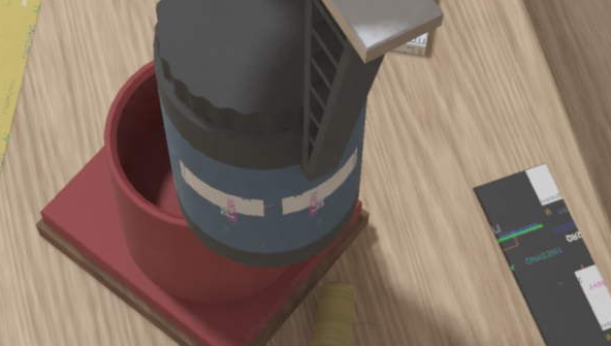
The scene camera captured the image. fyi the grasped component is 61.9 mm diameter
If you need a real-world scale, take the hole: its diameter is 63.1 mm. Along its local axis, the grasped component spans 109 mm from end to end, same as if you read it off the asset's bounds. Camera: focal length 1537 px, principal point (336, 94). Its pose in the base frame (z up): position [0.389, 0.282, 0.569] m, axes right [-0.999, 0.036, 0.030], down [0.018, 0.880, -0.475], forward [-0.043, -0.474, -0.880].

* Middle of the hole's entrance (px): (206, 133)
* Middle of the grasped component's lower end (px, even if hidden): (268, 183)
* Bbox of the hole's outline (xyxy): [115, 54, 297, 216]
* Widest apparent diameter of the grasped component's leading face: 171 px
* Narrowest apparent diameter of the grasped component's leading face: 155 px
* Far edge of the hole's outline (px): (202, 54)
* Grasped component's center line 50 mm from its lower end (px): (265, 116)
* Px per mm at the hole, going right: 2.9
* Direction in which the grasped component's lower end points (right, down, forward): [-0.02, 0.47, 0.88]
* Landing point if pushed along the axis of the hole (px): (268, 188)
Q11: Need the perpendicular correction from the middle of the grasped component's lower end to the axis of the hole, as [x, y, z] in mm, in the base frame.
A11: [21.0, -21.6, 0.0]
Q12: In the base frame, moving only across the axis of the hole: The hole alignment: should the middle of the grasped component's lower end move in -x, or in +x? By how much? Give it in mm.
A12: +x, 21.0 mm
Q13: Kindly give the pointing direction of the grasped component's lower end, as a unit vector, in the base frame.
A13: [-0.01, -0.01, -1.00]
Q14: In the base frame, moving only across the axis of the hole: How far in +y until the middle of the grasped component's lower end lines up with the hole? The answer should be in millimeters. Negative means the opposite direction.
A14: -21.6
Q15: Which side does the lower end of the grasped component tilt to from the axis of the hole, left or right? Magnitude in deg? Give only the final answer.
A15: Right, 1°
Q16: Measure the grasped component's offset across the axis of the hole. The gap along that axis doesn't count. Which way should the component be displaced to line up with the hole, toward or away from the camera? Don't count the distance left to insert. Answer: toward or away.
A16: away
